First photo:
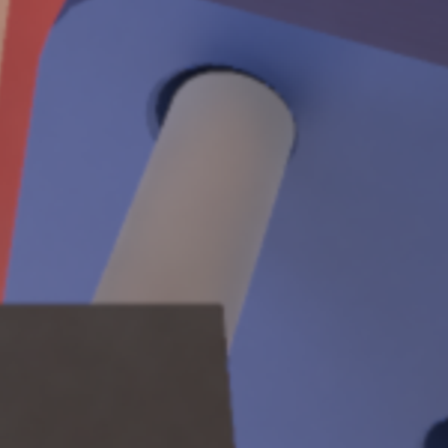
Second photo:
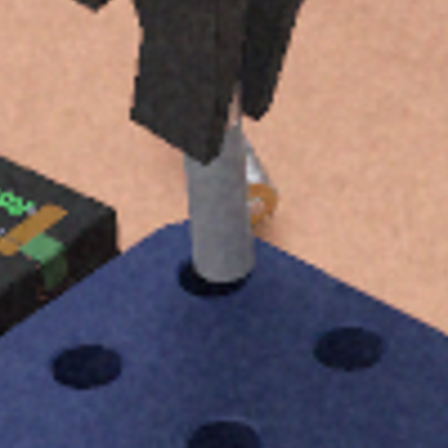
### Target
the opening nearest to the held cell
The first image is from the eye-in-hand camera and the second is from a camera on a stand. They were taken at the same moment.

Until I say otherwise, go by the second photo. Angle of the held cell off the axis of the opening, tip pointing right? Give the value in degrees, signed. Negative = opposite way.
1

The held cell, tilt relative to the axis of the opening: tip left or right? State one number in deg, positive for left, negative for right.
-1

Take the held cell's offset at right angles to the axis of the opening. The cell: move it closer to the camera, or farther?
Closer

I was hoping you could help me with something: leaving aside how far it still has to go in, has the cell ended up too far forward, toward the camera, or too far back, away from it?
back

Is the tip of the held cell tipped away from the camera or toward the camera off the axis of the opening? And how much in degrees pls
0 degrees

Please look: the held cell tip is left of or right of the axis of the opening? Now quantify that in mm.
right, 2.1 mm
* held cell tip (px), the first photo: [233, 119]
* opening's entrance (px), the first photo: [221, 125]
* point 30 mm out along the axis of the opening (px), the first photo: [132, 395]
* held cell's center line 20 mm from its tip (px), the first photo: [172, 291]
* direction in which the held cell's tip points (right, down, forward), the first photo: [0.28, -0.53, 0.80]
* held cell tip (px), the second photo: [224, 264]
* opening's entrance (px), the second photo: [212, 273]
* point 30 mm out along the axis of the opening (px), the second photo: [203, 132]
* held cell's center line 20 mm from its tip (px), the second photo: [215, 171]
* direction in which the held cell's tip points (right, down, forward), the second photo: [0.08, 0.84, 0.54]
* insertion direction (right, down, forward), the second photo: [0.05, 0.83, 0.55]
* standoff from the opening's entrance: 1.1 mm
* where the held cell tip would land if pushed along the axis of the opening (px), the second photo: [224, 270]
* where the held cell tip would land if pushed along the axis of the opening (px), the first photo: [236, 110]

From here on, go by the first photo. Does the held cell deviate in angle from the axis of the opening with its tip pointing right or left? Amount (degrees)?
right, 1 degree

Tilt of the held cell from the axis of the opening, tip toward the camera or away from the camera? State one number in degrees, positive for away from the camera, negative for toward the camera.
-1
